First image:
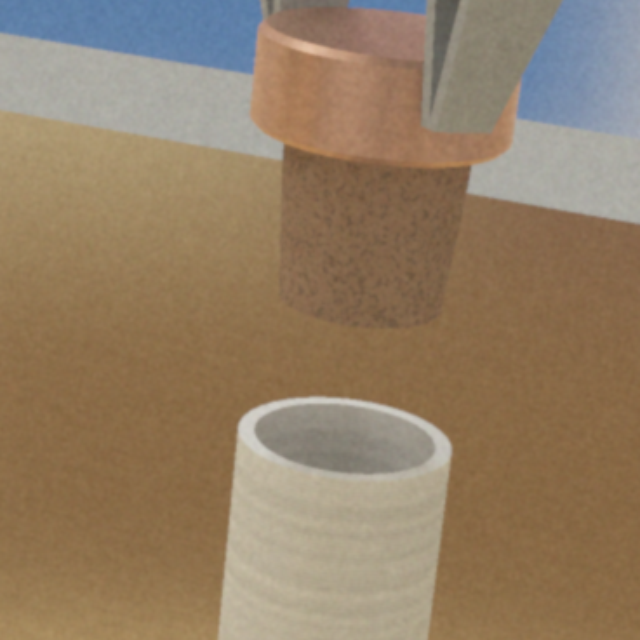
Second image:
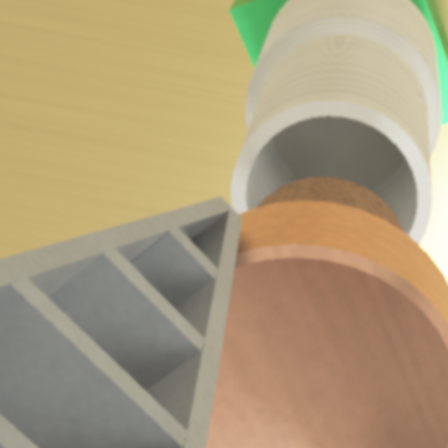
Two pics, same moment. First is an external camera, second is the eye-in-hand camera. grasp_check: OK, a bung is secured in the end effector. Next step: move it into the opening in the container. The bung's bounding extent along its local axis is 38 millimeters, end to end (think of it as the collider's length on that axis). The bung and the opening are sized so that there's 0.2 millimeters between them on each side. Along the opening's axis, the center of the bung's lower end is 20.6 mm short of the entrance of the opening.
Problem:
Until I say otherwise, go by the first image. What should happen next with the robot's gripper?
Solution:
It's lined up and straight, so slide it straight in.
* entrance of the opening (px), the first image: (344, 437)
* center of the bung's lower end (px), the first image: (359, 300)
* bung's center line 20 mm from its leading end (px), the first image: (376, 163)
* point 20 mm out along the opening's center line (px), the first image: (359, 305)
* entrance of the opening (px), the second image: (331, 200)
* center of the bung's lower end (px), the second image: (324, 256)
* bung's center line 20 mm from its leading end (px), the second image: (314, 324)
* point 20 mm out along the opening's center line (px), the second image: (324, 254)
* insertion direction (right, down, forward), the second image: [0.02, -0.50, 0.87]
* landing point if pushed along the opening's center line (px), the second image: (332, 200)
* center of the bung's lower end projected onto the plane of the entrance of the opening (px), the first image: (344, 437)
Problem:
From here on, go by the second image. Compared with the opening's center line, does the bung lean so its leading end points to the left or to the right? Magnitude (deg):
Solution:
0°
